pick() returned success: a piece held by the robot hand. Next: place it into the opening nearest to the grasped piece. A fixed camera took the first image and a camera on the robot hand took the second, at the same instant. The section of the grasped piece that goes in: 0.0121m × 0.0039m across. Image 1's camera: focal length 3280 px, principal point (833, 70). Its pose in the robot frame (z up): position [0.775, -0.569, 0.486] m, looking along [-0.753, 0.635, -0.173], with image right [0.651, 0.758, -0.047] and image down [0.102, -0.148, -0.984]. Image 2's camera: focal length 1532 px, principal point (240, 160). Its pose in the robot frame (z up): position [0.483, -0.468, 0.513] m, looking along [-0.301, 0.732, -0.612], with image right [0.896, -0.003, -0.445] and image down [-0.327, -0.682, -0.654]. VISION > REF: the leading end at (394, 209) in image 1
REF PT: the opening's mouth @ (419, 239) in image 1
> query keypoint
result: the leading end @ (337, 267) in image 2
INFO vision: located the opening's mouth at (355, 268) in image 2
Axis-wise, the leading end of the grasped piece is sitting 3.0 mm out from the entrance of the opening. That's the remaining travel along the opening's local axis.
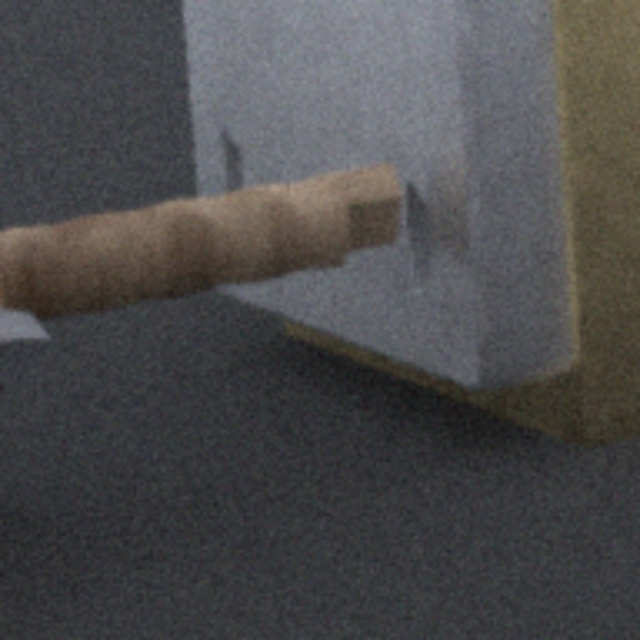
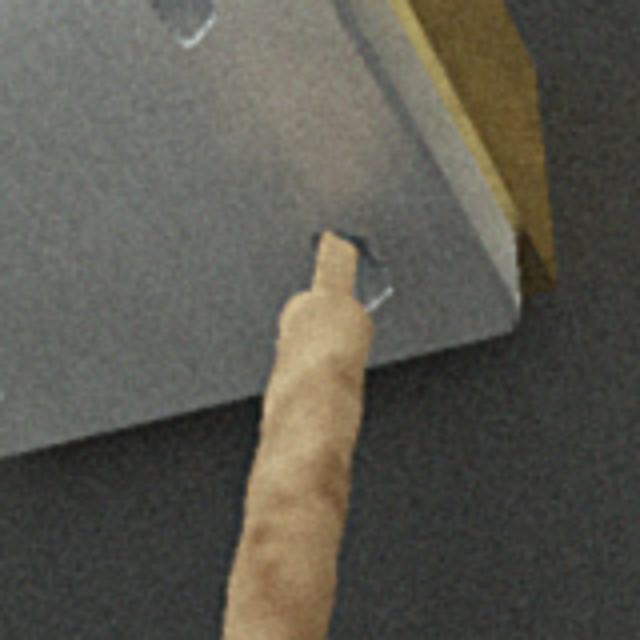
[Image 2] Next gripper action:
Swing the piece's tail end 7 degrees to the right and 5 degrees toward the viewer, pivoting on its leading end. Roll it 29 degrees anticlockwise, as seen from its tail end. Shift the piece 2.0 mm to the right and 3.7 mm away from the viewer. Then push it straight in.
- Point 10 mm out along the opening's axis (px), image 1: (347, 253)
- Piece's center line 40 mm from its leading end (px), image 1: (73, 268)
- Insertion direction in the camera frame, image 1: [0.80, -0.14, 0.58]
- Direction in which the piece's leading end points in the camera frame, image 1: [0.88, -0.15, 0.45]
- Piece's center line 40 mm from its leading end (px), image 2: (276, 624)
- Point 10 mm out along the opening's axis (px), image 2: (354, 341)
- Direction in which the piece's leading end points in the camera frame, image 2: [0.18, -0.75, 0.63]
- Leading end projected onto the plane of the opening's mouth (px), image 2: (337, 245)
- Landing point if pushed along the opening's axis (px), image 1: (415, 205)
